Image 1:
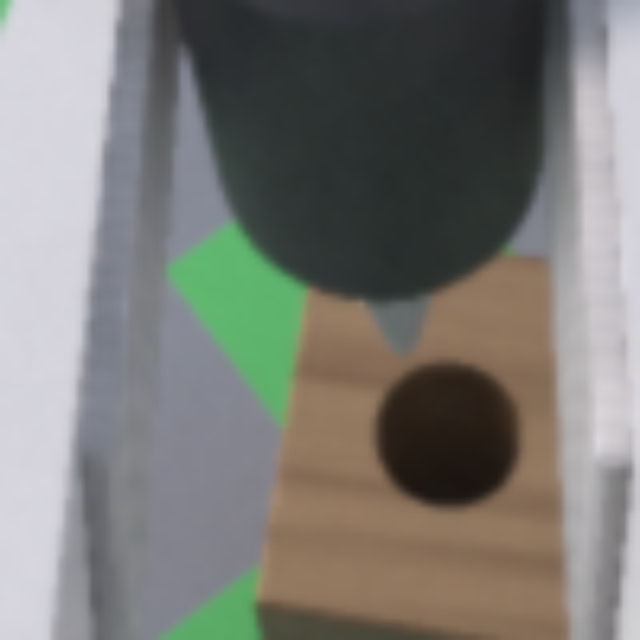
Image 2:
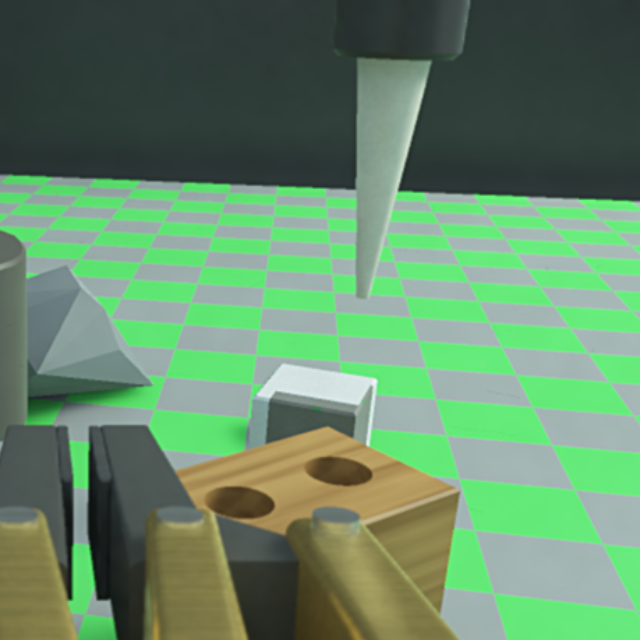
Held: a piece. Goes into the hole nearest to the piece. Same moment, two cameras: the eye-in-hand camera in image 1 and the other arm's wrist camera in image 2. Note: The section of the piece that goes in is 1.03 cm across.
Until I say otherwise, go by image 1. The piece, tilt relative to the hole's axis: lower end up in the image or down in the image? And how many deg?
0°
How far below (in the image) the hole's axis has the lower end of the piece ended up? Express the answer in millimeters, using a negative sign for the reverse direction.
1
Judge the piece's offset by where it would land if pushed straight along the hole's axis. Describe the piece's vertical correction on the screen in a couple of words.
Move it up
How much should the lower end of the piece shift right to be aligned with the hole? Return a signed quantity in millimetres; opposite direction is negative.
3
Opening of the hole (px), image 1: [448, 434]
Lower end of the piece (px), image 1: [402, 339]
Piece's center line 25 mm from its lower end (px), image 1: [388, 214]
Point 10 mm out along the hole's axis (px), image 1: [449, 397]
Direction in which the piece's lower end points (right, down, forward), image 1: [0.07, 0.47, 0.88]
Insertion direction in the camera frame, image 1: [0.04, 0.46, 0.88]
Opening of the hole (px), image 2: [338, 470]
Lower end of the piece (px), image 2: [362, 297]
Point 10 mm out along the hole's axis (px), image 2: [344, 414]
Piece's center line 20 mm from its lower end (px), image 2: [379, 168]
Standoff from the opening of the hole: 29 mm
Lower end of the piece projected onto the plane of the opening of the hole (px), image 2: [343, 462]
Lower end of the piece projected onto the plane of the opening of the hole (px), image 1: [403, 452]
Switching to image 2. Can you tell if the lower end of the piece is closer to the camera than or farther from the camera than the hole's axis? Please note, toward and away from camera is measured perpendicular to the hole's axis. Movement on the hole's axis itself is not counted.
Farther
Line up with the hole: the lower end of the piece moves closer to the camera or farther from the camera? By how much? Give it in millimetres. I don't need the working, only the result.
3 mm closer
